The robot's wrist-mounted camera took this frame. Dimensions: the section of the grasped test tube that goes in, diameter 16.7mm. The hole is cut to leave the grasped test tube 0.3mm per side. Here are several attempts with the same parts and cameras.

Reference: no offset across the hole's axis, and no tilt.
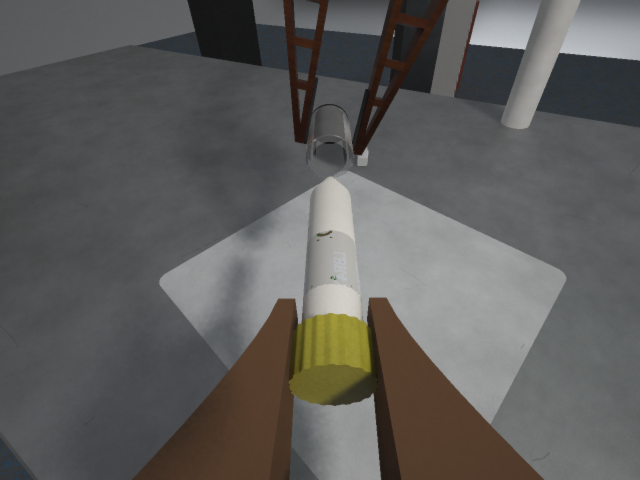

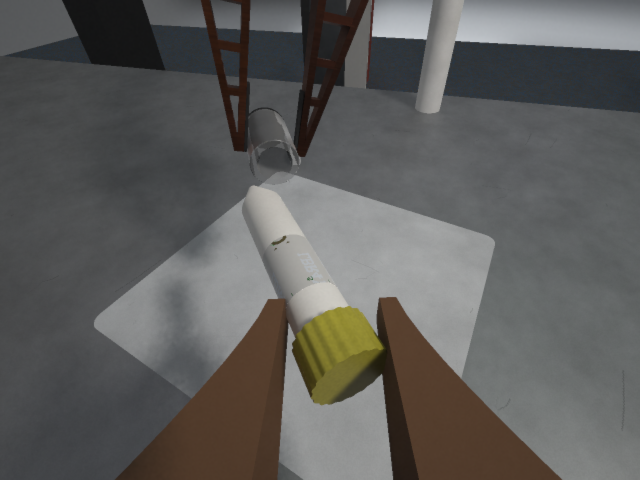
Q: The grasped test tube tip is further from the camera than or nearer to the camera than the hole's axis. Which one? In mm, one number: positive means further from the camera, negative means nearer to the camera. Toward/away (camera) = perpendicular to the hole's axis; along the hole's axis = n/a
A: 0.1

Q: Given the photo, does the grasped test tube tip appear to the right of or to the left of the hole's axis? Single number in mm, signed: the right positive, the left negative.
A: -12.2
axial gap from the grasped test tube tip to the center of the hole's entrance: 19.4 mm

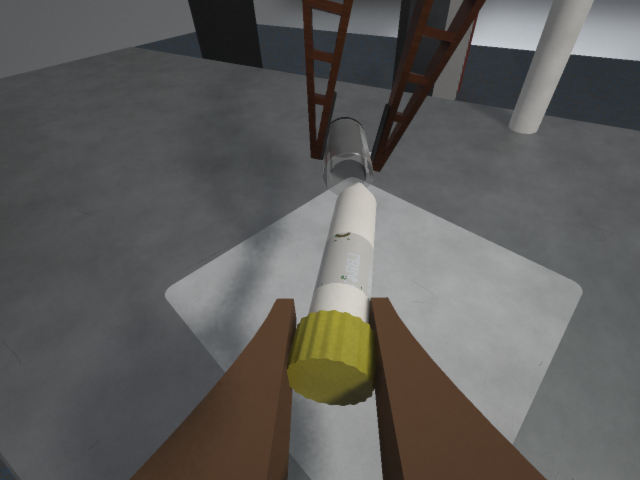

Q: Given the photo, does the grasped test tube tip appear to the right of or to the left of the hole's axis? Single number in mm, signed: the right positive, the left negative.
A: 4.2
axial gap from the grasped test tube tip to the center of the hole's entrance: 10.6 mm

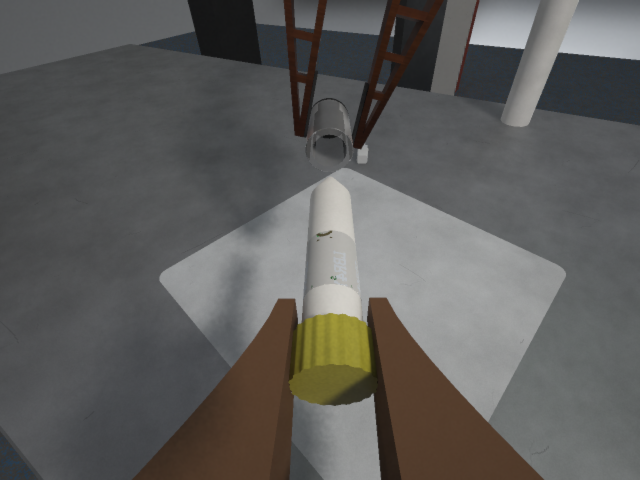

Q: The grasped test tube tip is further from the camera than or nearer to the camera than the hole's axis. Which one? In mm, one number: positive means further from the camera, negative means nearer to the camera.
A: 2.5

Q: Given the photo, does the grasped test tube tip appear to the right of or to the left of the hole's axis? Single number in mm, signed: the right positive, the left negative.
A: 0.1
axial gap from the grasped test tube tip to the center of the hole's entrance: 24.3 mm
